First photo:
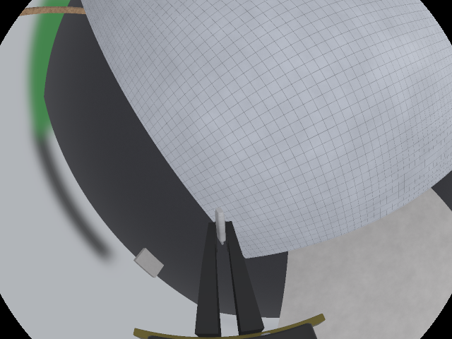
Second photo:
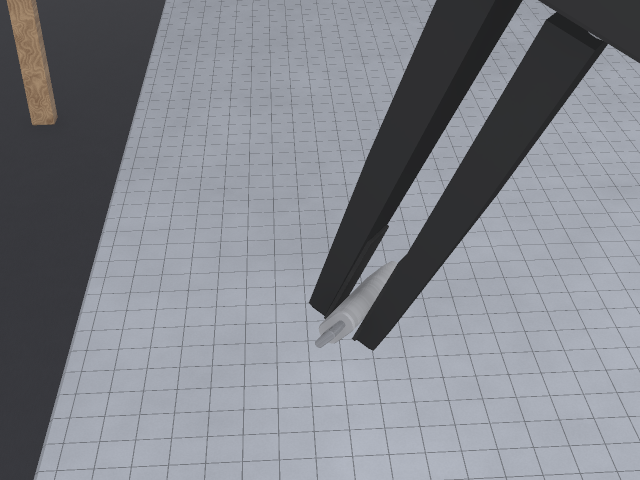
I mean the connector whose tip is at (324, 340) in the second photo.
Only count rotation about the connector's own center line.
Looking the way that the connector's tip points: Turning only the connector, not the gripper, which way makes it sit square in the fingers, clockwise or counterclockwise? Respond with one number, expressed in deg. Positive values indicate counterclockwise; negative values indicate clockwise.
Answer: -18
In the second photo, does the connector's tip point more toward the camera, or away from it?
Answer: Toward
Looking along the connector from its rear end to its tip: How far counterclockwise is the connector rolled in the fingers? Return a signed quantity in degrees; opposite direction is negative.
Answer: +18
